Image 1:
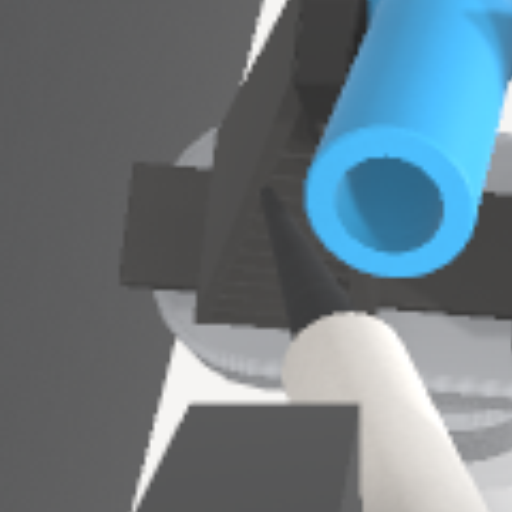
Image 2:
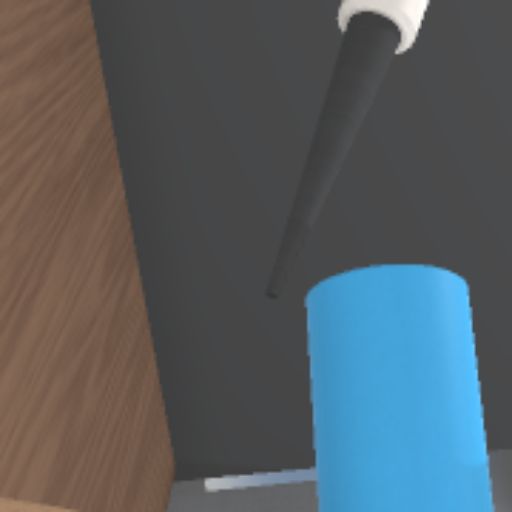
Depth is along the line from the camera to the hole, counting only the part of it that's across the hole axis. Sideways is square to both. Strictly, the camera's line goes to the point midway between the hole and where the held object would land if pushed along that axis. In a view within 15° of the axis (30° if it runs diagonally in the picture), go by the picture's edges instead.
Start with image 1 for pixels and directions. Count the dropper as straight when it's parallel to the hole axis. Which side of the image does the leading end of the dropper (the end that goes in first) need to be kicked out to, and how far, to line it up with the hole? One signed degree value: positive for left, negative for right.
-17°
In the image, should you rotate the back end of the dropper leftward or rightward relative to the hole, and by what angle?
Leftward, 17°
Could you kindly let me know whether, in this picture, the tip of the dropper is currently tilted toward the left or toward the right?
The tip is tilted toward the left.
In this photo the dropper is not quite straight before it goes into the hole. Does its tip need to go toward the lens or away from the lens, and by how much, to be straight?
Toward the lens, 16°
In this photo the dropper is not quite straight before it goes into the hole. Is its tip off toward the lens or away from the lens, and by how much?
Away from the lens, 16°
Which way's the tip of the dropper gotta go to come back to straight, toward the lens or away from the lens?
Toward
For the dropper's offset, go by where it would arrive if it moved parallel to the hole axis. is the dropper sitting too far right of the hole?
no
